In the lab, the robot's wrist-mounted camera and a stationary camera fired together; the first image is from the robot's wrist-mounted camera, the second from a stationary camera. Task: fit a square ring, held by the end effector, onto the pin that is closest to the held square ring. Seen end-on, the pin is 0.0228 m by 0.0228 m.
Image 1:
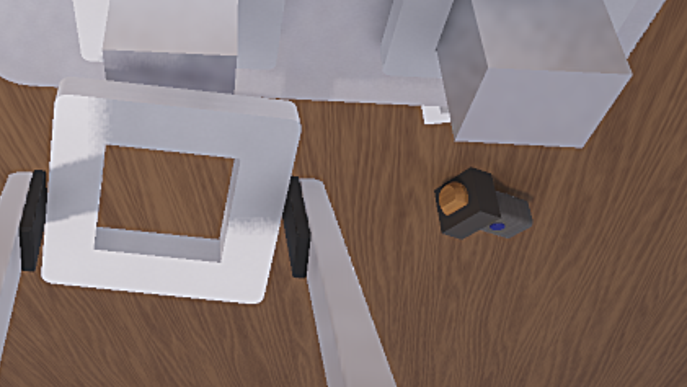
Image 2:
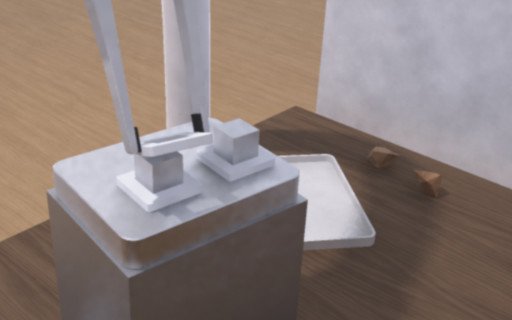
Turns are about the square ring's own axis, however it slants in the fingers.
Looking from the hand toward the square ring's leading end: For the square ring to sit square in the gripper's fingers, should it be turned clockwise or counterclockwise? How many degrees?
counterclockwise, 6.0°

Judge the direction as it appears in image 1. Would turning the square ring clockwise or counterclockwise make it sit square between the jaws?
counterclockwise
